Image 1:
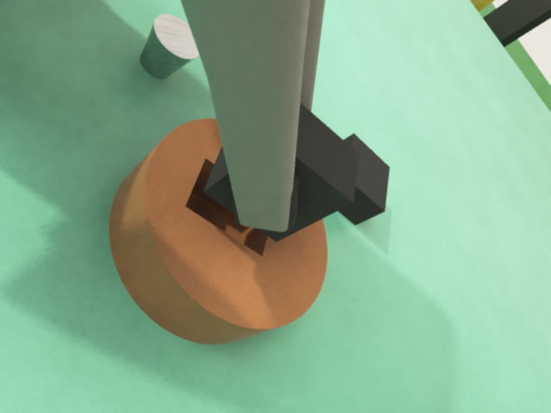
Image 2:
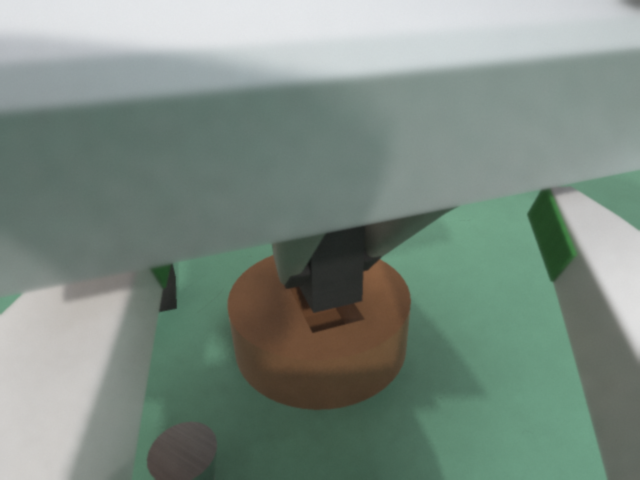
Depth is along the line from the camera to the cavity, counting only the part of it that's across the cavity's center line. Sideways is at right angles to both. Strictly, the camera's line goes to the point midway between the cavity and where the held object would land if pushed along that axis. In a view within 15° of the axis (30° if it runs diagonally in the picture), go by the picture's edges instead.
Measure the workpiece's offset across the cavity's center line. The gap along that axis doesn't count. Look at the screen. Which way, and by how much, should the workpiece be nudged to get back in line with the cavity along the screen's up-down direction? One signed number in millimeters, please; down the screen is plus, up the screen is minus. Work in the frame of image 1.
+1 mm
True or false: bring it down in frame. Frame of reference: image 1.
True
